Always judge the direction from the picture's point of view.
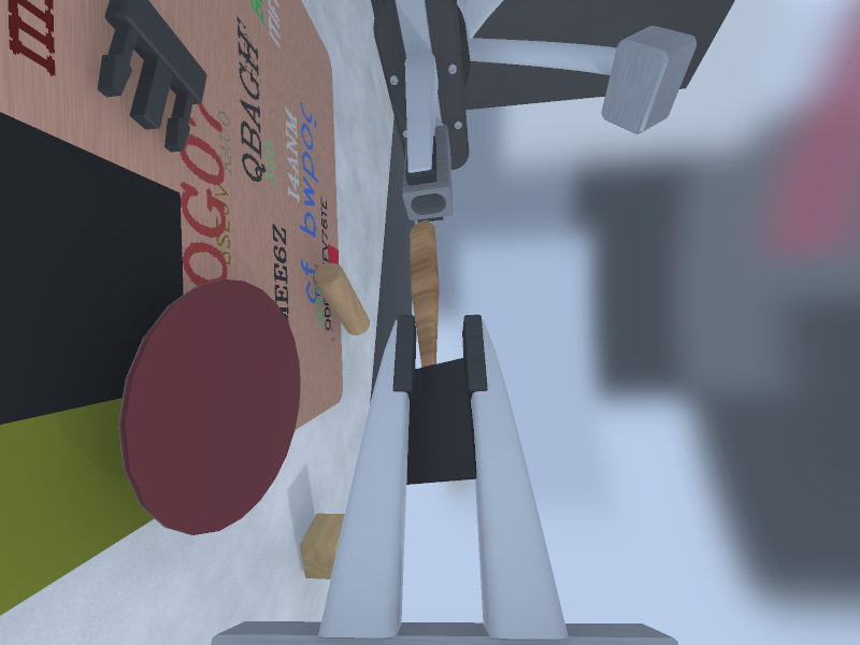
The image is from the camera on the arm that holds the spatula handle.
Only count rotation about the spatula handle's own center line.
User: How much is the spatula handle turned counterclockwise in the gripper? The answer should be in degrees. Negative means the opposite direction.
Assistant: 27
